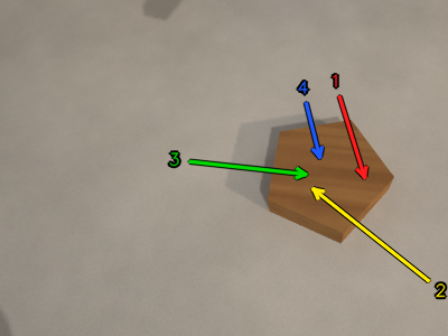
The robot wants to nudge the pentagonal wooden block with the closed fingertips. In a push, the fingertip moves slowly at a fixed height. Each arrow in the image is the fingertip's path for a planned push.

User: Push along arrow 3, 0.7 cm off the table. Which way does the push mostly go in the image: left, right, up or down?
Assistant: right

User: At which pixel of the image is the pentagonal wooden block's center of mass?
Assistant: [326, 176]

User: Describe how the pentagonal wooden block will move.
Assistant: It slides along with almost no turn.
